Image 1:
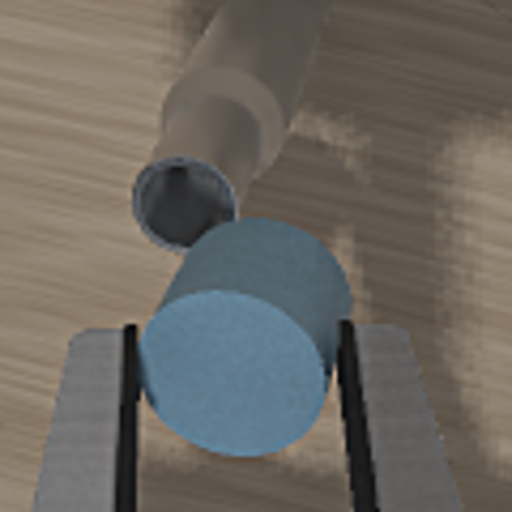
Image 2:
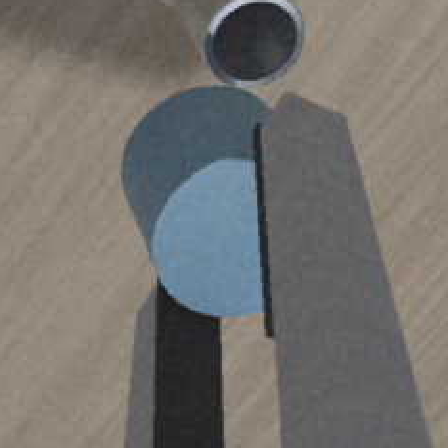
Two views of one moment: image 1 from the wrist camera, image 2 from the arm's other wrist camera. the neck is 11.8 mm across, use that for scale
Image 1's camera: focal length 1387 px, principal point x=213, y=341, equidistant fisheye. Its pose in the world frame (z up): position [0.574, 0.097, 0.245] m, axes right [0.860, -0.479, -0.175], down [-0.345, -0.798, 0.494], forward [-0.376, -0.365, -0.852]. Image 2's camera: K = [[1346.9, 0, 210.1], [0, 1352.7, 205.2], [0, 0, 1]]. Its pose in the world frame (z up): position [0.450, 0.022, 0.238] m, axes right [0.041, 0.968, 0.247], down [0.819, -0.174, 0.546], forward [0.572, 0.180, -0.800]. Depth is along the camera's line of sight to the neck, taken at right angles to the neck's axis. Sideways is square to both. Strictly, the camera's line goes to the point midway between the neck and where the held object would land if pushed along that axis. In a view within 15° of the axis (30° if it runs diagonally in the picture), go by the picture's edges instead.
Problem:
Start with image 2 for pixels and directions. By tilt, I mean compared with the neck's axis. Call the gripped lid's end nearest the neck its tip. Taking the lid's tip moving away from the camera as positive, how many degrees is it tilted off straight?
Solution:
3.5°
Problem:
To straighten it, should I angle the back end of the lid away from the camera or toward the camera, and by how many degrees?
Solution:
Away from the camera, 3.5 degrees
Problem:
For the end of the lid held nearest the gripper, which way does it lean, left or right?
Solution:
right
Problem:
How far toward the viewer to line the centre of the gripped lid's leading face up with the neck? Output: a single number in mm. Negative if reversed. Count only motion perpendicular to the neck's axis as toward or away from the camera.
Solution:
3
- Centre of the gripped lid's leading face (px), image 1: x=264, y=296
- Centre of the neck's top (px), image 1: x=183, y=206
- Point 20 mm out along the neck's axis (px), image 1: x=143, y=292
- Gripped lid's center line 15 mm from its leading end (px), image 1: x=230, y=374
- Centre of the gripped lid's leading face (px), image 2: x=204, y=163
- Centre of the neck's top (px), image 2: x=255, y=41
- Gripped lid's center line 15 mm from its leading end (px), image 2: x=243, y=235
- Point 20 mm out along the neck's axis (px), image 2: x=311, y=134
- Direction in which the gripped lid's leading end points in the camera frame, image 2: [-0.25, -0.49, 0.84]
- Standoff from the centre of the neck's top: 11 mm
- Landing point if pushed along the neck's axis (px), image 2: x=180, y=111
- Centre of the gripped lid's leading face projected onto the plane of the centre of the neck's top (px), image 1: x=279, y=248
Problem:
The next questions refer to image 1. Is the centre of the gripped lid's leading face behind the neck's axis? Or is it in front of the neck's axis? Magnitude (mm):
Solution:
Behind, 1 mm
